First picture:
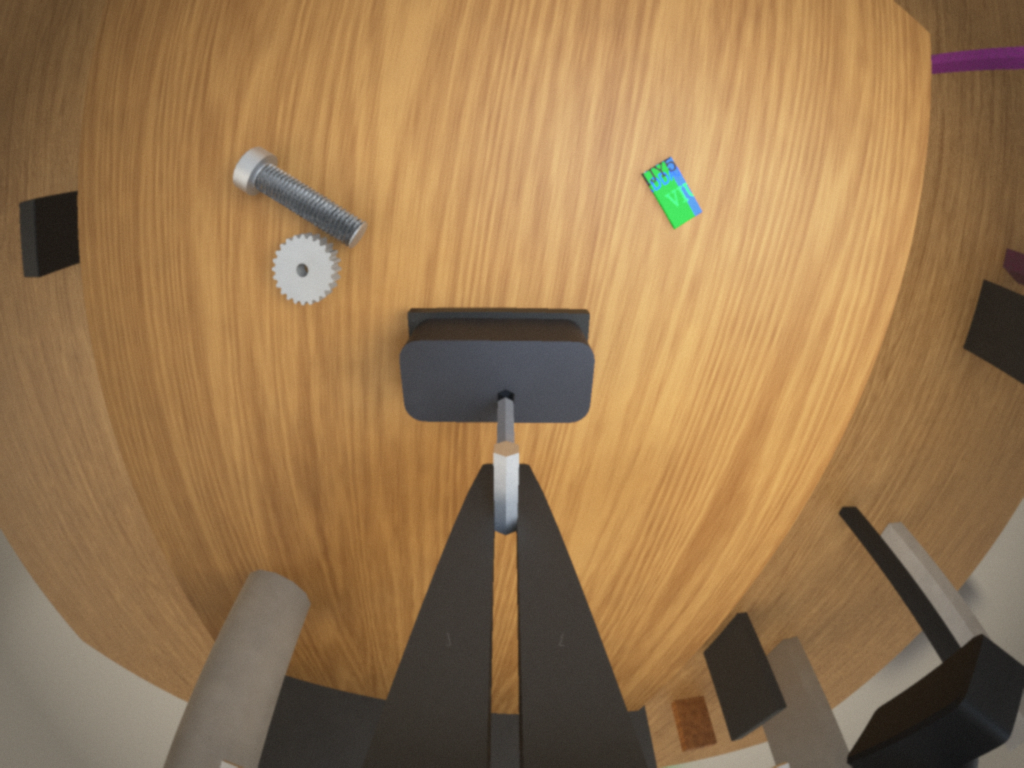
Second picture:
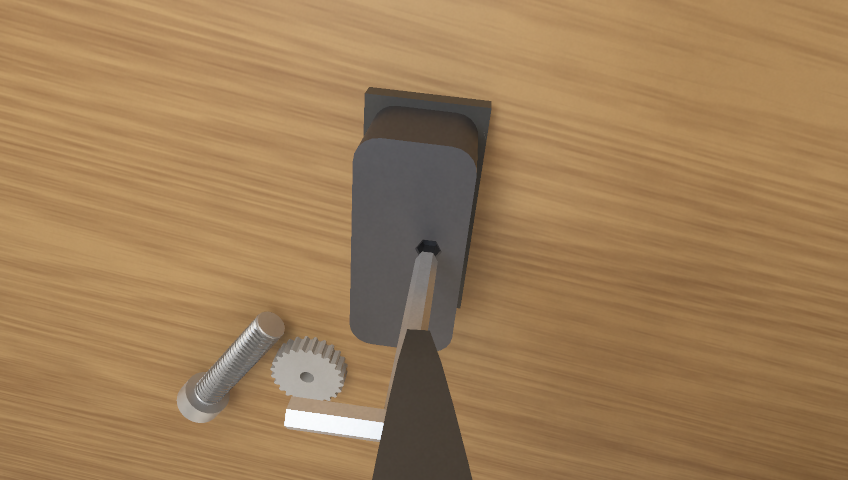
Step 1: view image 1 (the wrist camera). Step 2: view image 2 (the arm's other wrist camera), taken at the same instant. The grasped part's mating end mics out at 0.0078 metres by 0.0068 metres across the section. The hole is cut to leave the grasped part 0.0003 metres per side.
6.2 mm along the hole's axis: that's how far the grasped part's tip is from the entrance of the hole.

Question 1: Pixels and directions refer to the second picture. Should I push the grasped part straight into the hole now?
Yes. It's lined up and straight, so push it straight in.
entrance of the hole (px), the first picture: (505, 398)
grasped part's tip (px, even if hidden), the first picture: (505, 404)
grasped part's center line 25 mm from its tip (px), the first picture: (505, 434)
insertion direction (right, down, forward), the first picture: [-0.01, -0.43, 0.90]
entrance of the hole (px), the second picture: (428, 250)
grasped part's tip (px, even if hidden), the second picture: (426, 259)
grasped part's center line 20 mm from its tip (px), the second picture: (420, 293)
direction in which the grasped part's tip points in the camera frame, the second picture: [0.10, -0.51, 0.86]
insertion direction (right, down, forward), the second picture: [0.10, -0.51, 0.85]
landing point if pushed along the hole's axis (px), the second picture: (428, 250)
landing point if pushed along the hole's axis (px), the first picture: (505, 398)
